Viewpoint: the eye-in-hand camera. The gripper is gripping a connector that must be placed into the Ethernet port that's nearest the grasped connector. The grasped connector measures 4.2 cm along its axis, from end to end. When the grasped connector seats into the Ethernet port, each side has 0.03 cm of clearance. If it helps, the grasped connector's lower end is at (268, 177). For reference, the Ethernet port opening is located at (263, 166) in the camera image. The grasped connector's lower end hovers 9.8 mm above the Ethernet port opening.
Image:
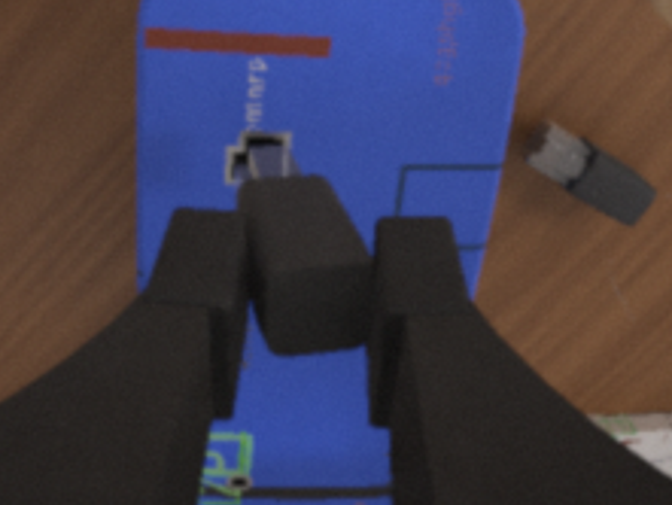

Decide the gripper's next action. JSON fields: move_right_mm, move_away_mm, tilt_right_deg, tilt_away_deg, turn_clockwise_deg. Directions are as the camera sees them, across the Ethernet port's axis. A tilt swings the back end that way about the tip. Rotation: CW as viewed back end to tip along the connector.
{"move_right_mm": -0.8, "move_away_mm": 2.8, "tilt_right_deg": -7, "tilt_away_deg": 4, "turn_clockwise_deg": 3}
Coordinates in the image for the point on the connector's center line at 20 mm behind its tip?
(289, 231)
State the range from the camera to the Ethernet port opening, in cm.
13.8 cm
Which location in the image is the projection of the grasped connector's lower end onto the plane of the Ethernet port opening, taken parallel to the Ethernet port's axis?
(266, 152)
